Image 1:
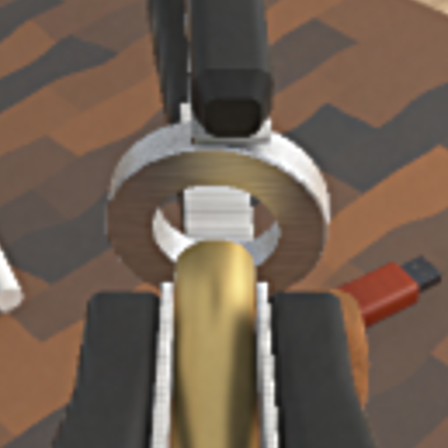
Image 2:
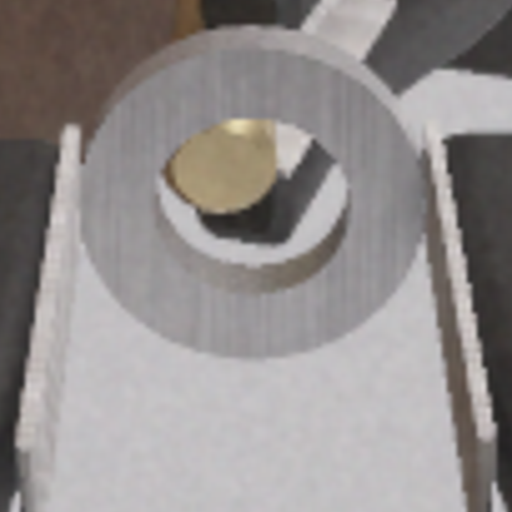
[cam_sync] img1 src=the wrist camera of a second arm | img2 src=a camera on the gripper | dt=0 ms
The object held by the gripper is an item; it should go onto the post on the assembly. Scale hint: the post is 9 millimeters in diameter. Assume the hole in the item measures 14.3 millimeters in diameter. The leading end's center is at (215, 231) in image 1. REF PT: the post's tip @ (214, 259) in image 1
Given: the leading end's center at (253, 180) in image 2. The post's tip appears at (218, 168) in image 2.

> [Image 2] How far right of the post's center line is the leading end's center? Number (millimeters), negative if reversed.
2.6

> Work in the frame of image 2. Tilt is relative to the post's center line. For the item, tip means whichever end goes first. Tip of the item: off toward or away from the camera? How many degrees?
Away, 4°

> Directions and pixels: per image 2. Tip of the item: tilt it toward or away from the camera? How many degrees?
Toward, 4°

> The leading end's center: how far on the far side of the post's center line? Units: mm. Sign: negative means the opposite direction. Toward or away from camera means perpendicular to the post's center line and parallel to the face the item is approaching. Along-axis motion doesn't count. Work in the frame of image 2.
-0.2
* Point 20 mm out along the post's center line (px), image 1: (214, 141)
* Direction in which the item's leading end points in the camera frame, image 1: [-0.07, 0.68, -0.73]
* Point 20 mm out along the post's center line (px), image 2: (213, 314)
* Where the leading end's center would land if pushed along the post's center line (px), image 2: (253, 167)
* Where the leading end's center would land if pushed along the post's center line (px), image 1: (215, 243)

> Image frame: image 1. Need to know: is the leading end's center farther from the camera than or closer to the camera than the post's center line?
Closer
